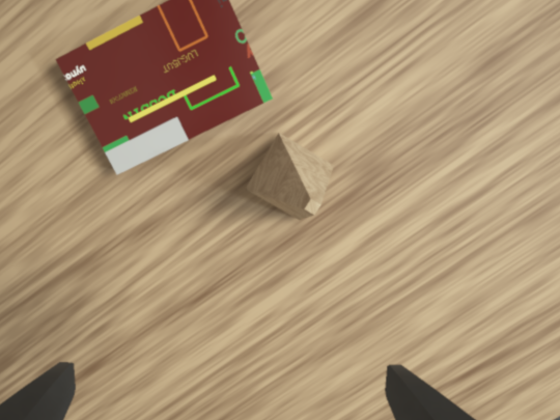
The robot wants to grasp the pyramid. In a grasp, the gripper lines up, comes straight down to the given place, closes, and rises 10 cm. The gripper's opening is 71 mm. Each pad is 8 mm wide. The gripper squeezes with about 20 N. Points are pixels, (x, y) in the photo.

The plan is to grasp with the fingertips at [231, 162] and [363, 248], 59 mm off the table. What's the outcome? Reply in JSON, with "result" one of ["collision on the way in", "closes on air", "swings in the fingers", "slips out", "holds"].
{"result": "holds"}
